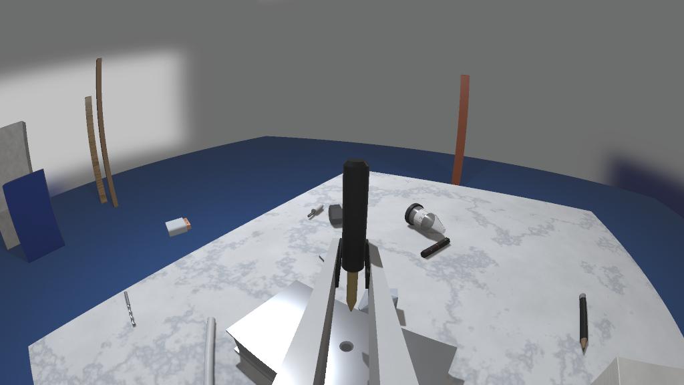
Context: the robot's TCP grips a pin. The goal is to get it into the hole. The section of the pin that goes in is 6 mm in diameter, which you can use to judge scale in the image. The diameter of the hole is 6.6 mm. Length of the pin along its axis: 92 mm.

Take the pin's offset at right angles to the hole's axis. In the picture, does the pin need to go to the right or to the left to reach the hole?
It needs to go to the left.
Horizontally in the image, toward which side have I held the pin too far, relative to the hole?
The right.
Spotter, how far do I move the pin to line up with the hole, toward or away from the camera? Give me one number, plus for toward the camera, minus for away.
+9.5 mm
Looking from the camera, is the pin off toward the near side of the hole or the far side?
Far side
